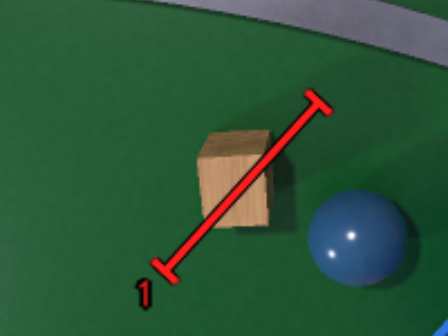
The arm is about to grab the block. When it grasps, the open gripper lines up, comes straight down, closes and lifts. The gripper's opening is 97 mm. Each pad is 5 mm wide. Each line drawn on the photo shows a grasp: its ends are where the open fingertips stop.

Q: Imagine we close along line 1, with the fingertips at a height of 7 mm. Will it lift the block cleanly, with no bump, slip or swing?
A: No
